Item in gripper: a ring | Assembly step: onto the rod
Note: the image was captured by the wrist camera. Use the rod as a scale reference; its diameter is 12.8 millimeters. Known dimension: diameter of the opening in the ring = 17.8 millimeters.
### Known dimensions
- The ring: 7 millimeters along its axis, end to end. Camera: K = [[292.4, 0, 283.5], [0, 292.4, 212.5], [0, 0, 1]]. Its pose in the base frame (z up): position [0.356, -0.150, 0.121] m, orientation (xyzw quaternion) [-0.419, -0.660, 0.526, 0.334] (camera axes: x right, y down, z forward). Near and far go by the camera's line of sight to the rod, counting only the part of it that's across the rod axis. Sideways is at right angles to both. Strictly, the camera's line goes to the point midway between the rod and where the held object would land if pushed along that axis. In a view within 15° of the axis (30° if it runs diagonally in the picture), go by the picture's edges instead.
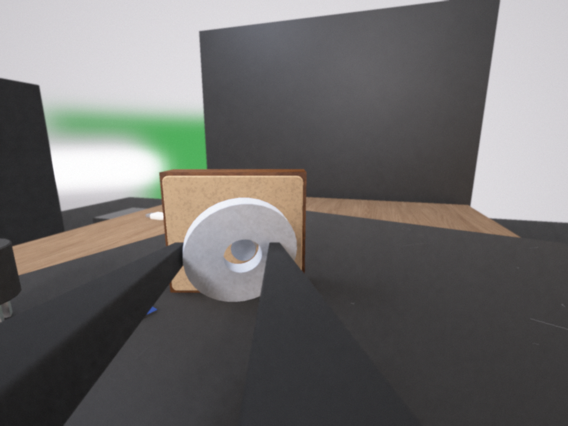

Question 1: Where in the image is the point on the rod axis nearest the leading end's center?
x=240, y=255

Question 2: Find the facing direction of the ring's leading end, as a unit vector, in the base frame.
[-0.72, -0.66, 0.21]

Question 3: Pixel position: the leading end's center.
x=240, y=248

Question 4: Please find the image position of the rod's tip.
x=243, y=249

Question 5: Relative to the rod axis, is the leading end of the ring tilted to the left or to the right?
left

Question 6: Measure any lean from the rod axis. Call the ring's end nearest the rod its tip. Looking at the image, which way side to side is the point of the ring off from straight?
Left

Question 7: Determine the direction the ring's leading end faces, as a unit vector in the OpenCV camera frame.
[-0.29, -0.41, 0.86]

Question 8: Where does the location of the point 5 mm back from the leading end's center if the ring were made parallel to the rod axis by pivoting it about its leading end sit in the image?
x=239, y=252

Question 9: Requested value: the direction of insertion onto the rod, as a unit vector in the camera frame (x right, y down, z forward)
[0.00, -0.22, 0.97]

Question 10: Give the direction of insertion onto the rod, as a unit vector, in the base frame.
[-0.90, -0.43, 0.00]

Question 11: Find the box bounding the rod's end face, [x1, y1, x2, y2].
[230, 237, 255, 260]

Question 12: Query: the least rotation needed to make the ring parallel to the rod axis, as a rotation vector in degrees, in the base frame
[5, -11, -17]

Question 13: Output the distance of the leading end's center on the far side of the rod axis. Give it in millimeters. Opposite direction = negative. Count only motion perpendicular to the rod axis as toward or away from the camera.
-3.6

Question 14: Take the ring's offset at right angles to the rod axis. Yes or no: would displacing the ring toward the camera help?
No

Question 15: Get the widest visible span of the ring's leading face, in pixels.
111

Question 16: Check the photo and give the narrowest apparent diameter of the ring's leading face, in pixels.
92

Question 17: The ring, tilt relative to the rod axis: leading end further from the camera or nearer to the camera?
nearer

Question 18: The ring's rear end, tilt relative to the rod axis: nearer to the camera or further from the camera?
further

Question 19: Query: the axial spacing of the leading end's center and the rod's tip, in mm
9.4

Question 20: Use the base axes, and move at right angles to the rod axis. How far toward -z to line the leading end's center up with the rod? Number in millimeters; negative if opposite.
3.8
